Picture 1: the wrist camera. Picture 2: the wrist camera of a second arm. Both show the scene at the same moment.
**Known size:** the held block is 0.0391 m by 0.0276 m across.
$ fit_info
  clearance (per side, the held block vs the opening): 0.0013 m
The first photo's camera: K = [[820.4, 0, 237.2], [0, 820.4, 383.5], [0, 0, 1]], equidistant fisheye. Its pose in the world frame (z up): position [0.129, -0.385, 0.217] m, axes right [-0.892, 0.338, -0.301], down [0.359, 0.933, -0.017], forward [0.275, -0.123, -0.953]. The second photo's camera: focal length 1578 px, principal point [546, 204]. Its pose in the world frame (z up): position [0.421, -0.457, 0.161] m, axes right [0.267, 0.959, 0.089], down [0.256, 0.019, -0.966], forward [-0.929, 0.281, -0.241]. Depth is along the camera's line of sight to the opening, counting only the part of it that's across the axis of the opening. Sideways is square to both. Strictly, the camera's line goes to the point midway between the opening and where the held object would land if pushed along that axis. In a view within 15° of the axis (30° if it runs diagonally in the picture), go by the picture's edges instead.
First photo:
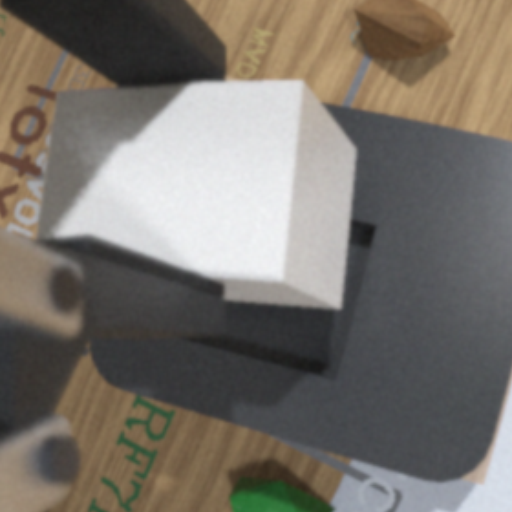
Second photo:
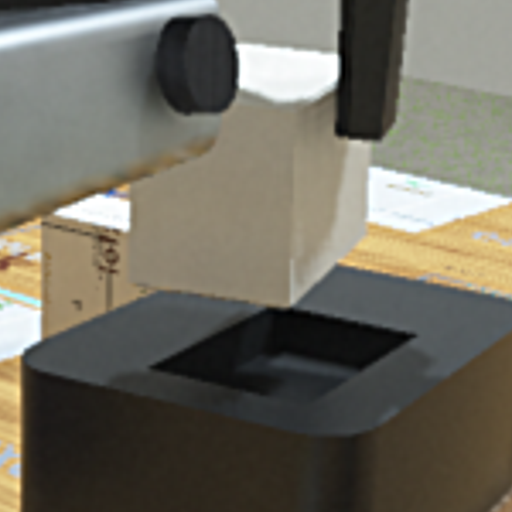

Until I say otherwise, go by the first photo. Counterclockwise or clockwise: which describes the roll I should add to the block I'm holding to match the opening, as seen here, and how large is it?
Clockwise, 8.9°.
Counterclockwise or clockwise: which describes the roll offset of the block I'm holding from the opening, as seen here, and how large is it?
Counterclockwise, 8.9°.
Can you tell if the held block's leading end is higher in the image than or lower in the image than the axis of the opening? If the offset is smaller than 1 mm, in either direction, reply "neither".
higher
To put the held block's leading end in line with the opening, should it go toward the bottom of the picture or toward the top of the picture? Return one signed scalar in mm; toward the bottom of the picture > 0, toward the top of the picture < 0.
7
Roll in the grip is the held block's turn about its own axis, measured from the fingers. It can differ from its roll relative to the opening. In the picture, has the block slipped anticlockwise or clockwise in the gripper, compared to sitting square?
clockwise
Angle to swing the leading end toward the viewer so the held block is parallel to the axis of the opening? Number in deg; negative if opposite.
-3.0
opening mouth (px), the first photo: [253, 276]
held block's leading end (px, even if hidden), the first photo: [241, 223]
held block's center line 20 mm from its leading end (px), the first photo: [195, 196]
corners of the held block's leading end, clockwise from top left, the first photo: [155, 152], [352, 154], [338, 305], [137, 289]
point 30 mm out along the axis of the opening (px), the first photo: [199, 250]
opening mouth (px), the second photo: [289, 350]
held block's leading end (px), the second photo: [254, 261]
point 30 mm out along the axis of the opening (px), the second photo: [298, 182]
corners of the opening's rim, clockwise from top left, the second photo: [145, 368], [274, 303], [419, 334], [307, 406]
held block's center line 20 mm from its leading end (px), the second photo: [257, 150]
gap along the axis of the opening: 15 mm
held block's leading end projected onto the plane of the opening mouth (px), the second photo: [251, 341]
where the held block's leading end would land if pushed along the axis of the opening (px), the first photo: [264, 238]
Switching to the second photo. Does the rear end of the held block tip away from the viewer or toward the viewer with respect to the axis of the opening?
toward
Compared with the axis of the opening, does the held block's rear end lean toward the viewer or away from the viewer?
toward
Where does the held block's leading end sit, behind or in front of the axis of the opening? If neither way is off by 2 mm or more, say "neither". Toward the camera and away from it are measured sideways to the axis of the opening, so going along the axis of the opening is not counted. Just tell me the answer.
behind
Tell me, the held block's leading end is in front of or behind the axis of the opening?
behind
